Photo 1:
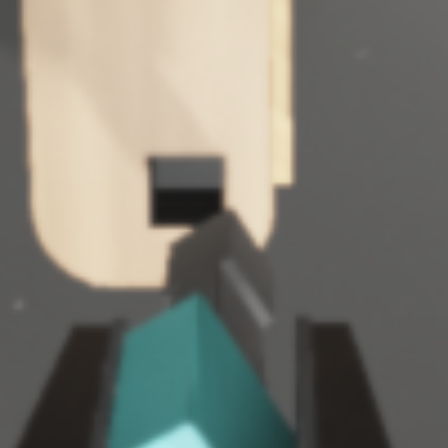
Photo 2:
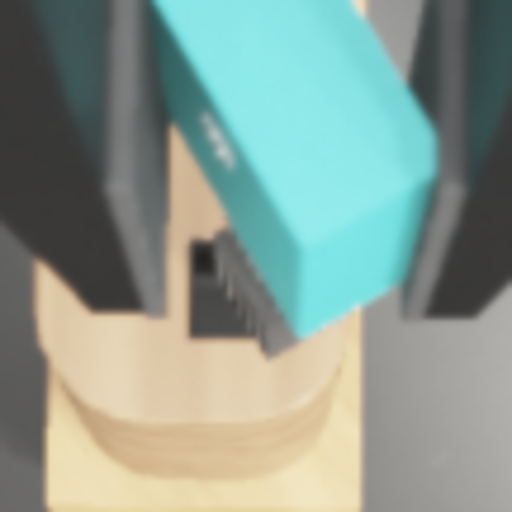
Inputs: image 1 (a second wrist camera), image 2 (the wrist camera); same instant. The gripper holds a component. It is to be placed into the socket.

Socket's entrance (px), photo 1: (186, 192)
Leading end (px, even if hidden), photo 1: (220, 249)
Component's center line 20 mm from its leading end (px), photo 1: (216, 327)
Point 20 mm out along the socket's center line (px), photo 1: (182, 261)
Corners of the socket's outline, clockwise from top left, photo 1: (148, 157), (223, 156), (224, 226), (150, 227)
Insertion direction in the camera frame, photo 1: [0.01, -0.26, 0.97]
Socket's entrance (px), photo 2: (239, 289)
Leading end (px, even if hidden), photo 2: (285, 298)
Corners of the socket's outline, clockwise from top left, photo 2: (191, 240), (288, 242), (287, 338), (190, 337)
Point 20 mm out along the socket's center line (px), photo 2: (237, 232)
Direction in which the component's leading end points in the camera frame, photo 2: [0.01, 0.01, 1.00]
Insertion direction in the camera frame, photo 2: [0.00, 0.01, 1.00]
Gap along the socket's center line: 9.9 mm
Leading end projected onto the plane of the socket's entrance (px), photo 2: (283, 323)
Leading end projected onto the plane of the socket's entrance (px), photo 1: (221, 215)
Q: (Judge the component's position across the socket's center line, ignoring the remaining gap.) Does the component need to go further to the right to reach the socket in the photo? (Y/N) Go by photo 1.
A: N
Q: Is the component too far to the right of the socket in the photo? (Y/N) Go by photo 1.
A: Y
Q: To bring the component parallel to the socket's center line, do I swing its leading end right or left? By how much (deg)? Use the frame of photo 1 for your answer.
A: 1° left
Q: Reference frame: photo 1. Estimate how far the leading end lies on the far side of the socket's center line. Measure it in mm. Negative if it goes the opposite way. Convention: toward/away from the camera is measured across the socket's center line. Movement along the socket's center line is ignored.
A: 2.7
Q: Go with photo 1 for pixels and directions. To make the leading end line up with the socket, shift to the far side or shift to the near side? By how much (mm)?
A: 2.7 mm to the near side
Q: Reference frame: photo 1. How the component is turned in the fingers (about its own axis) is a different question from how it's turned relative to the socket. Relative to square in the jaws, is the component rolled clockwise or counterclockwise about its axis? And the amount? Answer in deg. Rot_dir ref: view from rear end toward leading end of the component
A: 31° counterclockwise
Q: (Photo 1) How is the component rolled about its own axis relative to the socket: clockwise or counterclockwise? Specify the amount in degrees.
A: 31° counterclockwise
